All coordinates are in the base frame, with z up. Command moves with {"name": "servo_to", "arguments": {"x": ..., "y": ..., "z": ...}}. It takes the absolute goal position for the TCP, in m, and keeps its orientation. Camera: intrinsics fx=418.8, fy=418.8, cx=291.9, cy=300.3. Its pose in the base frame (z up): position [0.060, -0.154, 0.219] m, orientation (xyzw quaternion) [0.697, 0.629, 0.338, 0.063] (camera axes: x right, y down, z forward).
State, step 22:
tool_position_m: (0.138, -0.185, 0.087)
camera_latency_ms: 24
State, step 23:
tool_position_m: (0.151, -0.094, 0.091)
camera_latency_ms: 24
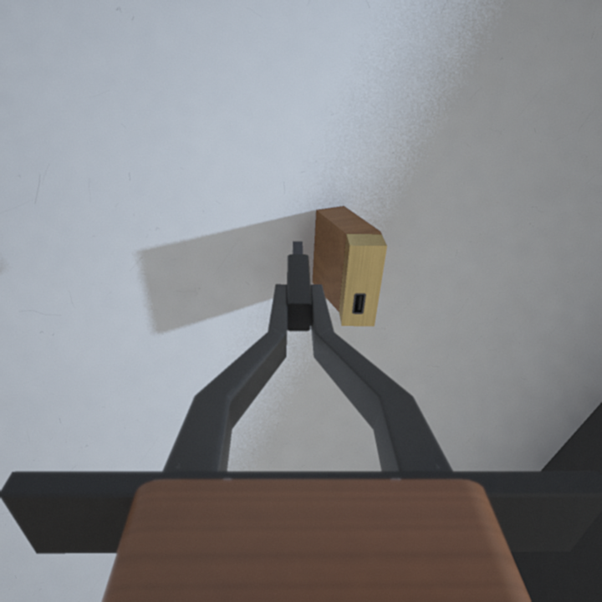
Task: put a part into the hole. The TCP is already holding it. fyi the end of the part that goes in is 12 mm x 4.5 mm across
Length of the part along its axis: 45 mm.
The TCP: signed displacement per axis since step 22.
(0.013, 0.091, 0.004)
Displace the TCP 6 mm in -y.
{"name": "servo_to", "arguments": {"x": 0.151, "y": -0.100, "z": 0.091}}
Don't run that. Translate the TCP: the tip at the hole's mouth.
{"name": "servo_to", "arguments": {"x": 0.195, "y": -0.051, "z": 0.083}}
